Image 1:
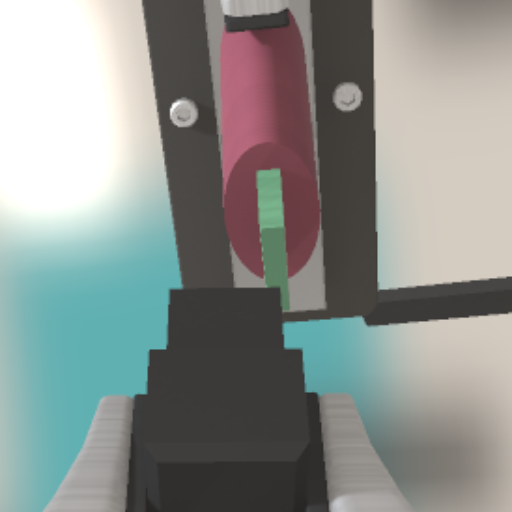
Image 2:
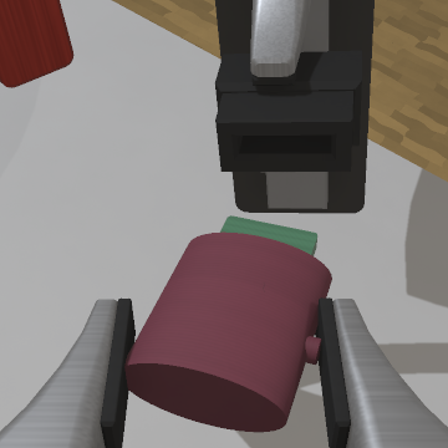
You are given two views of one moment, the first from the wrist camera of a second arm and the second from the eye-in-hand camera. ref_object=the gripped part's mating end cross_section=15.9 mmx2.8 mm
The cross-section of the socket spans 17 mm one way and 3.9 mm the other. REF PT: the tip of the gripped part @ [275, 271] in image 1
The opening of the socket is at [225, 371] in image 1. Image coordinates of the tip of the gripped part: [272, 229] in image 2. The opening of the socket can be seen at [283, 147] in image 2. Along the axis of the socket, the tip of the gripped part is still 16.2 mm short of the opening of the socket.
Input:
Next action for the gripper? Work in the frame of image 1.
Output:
Tilt the gripped part's rear end 10 degrees further from the camera, pivoting on its leading end. Twist it 5 degrees anticlockwise, as seen from its rear end. Shift the gripped part 6.1 mm to the left and 0.7 mm further from the camera. Then slide it straight in.
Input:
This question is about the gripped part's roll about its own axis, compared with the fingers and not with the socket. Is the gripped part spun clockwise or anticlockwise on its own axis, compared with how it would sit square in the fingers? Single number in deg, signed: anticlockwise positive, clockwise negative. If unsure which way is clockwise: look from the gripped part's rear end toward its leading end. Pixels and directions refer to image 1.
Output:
0
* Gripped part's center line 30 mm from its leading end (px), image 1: [265, 102]
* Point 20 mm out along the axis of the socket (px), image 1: [224, 258]
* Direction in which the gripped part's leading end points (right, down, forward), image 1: [0.00, 0.81, -0.58]
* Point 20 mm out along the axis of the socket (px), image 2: [274, 216]
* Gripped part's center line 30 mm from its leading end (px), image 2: [217, 358]
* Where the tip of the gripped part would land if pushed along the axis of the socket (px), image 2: [280, 174]
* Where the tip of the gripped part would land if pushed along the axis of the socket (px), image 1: [281, 365]
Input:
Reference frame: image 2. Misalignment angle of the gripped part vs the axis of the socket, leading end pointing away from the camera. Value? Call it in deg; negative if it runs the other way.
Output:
-1
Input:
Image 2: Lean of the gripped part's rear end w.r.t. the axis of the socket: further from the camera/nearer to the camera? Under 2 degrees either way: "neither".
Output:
neither
